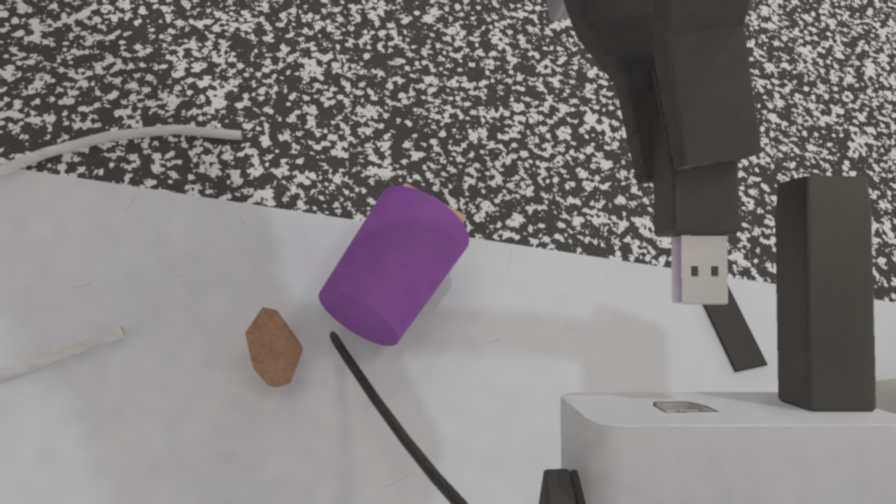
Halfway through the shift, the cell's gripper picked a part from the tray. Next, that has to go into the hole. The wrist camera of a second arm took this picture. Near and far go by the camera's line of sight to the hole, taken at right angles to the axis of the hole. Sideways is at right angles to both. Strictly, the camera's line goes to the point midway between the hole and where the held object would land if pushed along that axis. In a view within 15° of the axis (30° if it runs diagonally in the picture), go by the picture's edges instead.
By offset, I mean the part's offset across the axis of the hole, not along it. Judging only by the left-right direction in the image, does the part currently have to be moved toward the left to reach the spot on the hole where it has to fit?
Yes
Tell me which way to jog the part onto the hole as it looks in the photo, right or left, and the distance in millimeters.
Left, 2.5 millimeters
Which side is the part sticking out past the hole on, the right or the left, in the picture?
right
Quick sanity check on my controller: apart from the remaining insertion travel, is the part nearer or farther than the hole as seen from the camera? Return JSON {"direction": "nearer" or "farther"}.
{"direction": "farther"}
